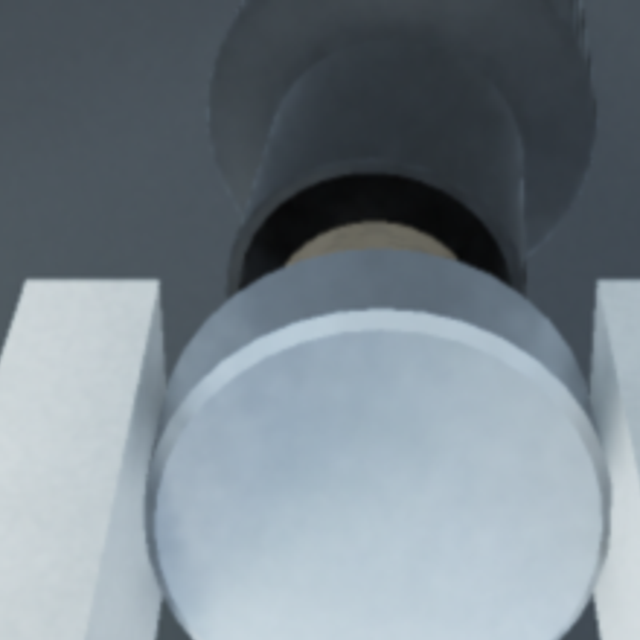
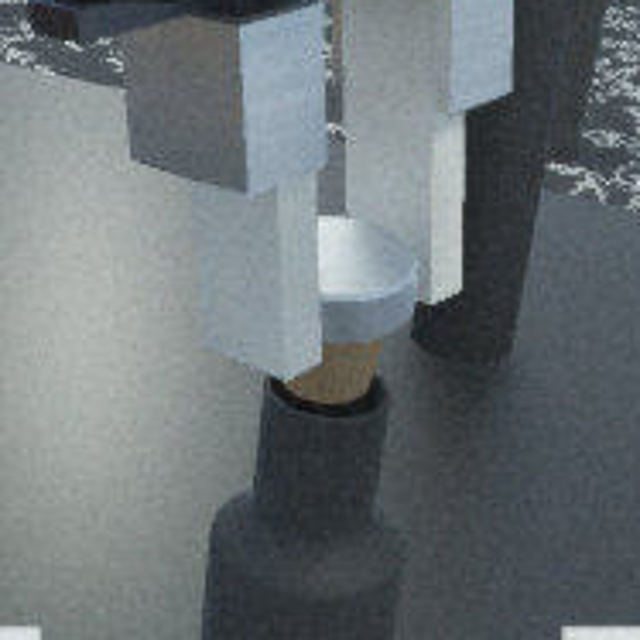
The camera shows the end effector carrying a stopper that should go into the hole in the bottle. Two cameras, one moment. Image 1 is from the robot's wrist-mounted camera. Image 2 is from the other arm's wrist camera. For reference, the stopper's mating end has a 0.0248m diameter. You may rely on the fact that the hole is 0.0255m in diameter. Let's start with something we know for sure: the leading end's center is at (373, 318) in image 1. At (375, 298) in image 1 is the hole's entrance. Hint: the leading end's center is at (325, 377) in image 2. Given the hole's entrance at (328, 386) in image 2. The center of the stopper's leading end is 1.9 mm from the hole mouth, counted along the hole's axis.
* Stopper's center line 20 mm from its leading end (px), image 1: (376, 444)
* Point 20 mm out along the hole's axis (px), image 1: (357, 423)
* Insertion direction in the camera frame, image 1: [0.07, -0.30, 0.95]
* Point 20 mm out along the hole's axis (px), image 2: (338, 305)
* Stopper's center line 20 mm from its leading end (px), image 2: (331, 298)
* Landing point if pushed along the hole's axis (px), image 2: (324, 385)
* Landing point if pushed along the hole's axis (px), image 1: (374, 307)
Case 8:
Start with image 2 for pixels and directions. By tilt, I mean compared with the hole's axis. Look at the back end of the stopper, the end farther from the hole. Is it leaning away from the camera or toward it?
Toward it
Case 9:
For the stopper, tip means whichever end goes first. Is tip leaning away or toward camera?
away
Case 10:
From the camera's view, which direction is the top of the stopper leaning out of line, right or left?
Left
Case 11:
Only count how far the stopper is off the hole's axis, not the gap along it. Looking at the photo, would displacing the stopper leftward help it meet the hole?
No
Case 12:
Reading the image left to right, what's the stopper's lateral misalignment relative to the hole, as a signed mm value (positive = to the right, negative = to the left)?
-1 mm
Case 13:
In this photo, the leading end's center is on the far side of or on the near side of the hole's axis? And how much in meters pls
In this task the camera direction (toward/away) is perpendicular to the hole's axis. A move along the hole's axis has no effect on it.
0.001 m to the far side
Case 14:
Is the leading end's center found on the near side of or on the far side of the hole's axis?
Far side
